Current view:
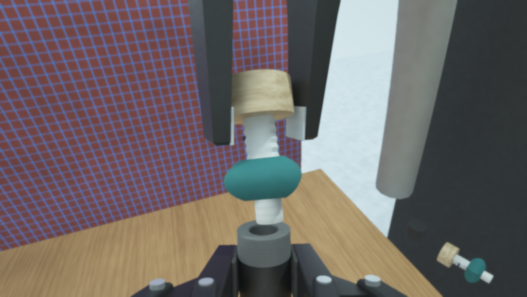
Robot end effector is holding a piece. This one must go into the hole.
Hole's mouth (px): (263, 228)
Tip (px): (270, 221)
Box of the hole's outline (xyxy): [249, 223, 277, 234]
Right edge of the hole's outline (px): (277, 228)
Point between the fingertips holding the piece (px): (262, 140)
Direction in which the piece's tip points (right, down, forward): [0.11, 0.99, -0.05]
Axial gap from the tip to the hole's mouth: 4 mm
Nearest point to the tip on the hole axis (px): (263, 219)
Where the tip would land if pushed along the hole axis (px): (270, 231)

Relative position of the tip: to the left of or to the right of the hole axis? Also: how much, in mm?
Right, 3 mm

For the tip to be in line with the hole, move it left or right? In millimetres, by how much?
Left, 3 mm

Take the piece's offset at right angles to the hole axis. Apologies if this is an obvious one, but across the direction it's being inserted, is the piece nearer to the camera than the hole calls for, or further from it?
nearer

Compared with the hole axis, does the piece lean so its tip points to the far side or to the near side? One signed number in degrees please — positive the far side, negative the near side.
-9

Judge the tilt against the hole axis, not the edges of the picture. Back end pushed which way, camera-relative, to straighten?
Toward the camera.
